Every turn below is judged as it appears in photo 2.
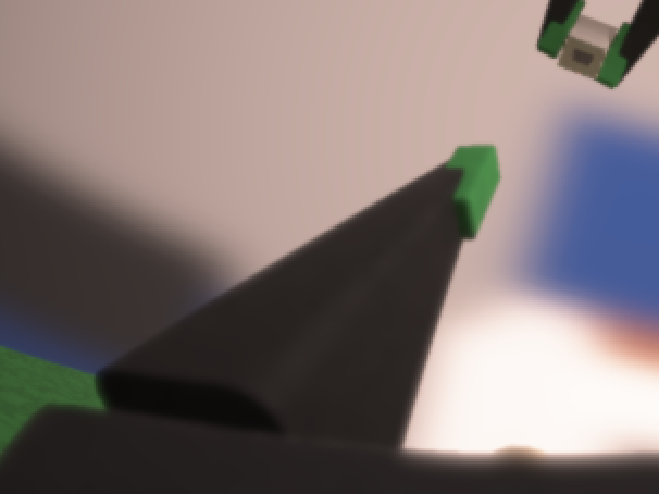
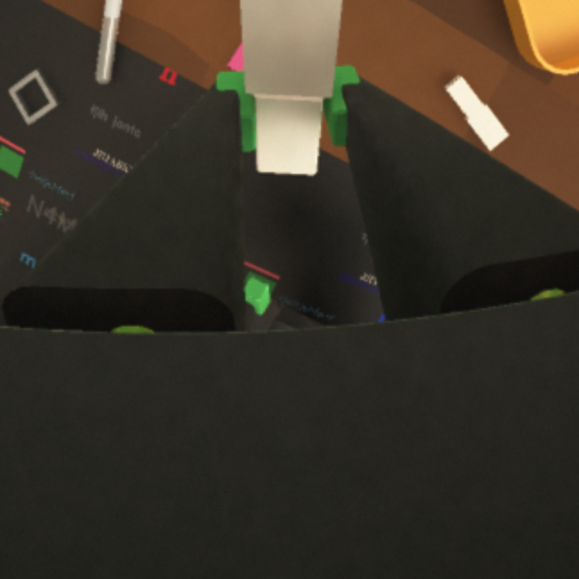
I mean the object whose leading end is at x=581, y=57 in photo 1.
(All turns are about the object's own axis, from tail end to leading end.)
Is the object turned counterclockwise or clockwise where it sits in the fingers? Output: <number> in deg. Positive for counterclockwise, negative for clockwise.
-7
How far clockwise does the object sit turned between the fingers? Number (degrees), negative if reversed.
7
